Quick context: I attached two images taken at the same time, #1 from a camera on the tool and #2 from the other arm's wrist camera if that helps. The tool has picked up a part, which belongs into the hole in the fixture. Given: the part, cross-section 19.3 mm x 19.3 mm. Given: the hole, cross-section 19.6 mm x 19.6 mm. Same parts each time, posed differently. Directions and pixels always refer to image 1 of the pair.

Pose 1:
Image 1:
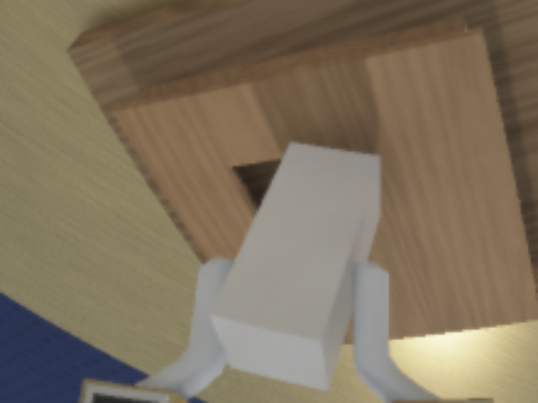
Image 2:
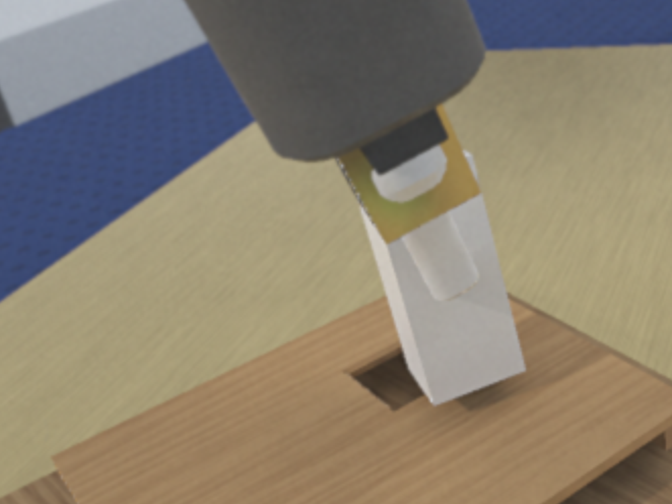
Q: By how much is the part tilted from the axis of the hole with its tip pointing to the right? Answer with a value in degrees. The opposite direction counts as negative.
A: 8
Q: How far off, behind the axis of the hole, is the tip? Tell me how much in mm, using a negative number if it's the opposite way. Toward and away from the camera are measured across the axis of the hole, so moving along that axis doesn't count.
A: -11.3
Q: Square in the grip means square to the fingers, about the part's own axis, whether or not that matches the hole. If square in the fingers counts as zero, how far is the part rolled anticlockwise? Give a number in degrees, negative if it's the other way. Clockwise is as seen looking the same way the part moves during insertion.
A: 0

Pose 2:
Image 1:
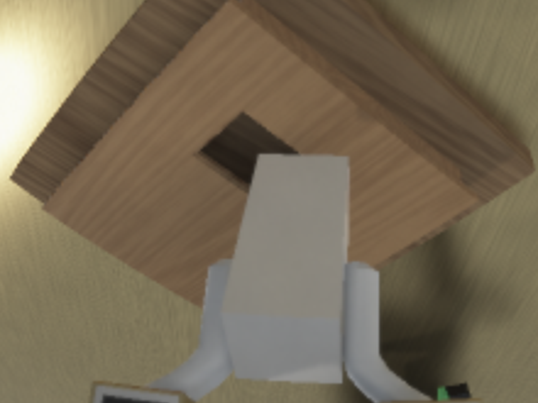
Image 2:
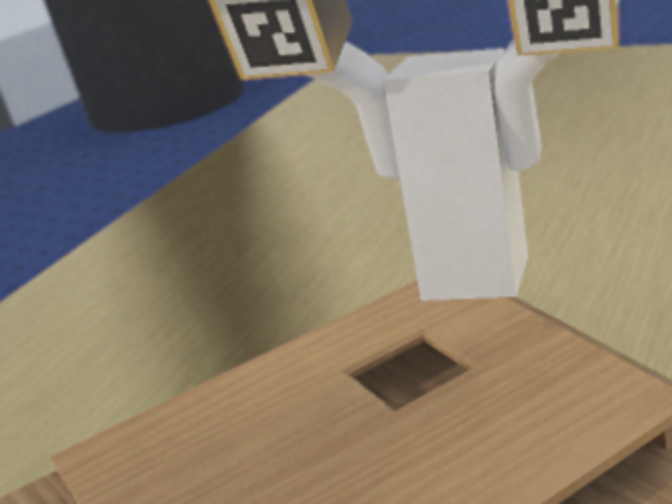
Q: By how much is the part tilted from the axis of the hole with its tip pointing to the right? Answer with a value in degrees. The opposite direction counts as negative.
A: 1
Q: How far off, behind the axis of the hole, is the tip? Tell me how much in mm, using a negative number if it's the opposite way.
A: -9.7
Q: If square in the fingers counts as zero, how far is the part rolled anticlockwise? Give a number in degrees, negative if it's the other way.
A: -1

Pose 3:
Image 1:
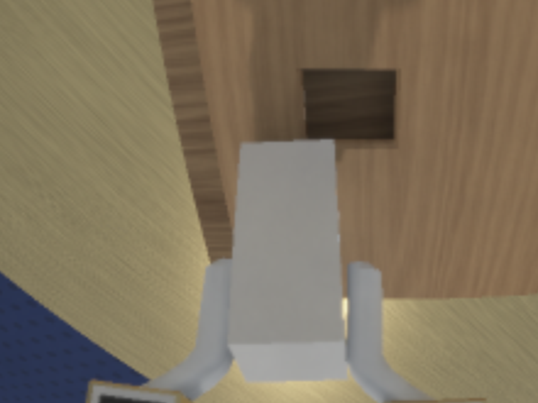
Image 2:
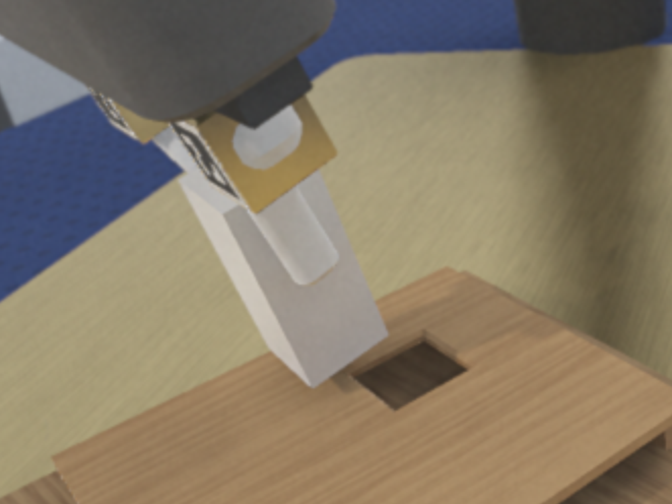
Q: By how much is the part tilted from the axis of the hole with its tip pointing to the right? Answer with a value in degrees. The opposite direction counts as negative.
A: -6
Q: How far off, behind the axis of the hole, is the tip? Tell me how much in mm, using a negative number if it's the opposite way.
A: 12.6
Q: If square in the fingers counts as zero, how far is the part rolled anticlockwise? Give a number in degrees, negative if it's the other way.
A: 0

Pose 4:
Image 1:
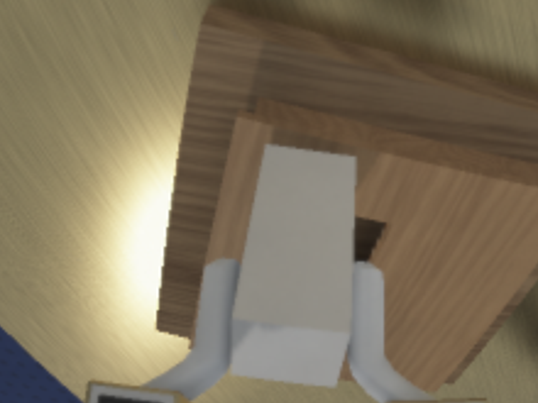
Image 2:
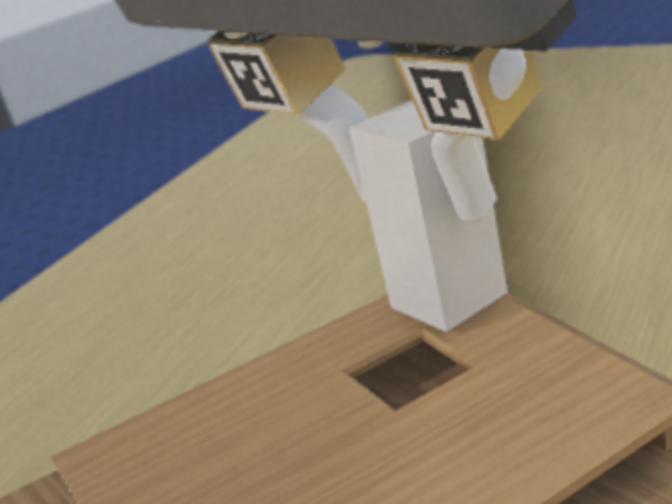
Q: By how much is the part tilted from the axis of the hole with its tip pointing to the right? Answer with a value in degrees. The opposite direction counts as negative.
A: 0
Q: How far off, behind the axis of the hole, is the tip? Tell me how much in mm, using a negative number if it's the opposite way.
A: -22.1
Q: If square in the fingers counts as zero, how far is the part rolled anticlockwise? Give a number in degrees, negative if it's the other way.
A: -10
